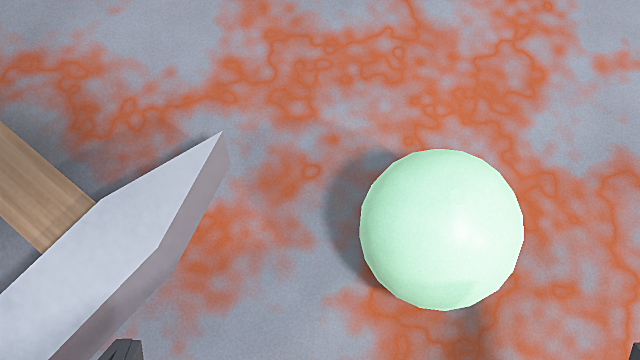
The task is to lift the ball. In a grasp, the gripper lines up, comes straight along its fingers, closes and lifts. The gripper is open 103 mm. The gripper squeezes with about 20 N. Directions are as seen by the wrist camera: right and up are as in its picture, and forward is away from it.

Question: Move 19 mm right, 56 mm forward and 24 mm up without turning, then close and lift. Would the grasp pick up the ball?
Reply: Yes.

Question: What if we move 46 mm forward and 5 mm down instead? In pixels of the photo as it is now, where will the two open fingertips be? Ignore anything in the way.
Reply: (190, 330) and (546, 331)

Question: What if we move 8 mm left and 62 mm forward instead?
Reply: (176, 299) and (501, 301)
